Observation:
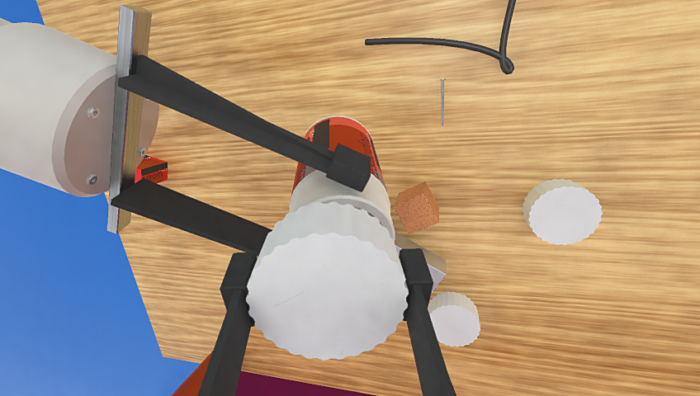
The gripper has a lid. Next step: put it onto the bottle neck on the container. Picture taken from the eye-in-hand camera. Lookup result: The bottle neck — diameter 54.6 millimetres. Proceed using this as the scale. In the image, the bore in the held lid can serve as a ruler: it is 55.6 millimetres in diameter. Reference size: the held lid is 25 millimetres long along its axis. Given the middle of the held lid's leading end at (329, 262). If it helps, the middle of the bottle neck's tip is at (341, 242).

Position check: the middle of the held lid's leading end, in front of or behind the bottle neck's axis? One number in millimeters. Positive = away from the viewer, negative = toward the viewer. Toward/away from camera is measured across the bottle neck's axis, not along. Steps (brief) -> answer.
Leading end at (329, 262), bottle neck at (341, 242)
Gap along the axis ≈ 18.0 mm
Pushed straight on, it lands at (330, 237)
Its miss has a component of 5.5 px toward the viewer
Scale that way ≈ 1.54 px/mm
Offset = 5.5 / 1.54 = 3.6 mm
Final answer: -3.6
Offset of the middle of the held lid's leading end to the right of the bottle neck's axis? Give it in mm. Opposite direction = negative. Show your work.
Leading end at (329, 262), bottle neck at (341, 242)
Gap along the axis ≈ 18.0 mm
Pushed straight on, it lands at (330, 237)
Its miss has a component of 11.4 px to the left
Scale that way ≈ 2.0 px/mm
Offset = 11.4 / 2.0 = 5.7 mm
Final answer: -5.7
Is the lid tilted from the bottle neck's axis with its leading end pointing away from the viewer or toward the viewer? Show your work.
If it were straight, the lid would be seen about 44° from end-on
It's seen about 35° from end-on
Its tail end leans 44 - 35 = 9° toward the viewer, so its leading end points away from the viewer
Final answer: away
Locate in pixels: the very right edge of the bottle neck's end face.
(393, 240)
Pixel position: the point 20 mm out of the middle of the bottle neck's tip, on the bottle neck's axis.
(342, 271)
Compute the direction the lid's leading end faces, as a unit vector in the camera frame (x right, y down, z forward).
[-0.03, -0.40, 0.92]
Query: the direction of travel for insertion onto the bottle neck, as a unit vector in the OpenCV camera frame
[-0.05, -0.54, 0.84]
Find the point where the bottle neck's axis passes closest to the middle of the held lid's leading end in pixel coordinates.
(342, 268)
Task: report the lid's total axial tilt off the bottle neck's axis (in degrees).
9 degrees
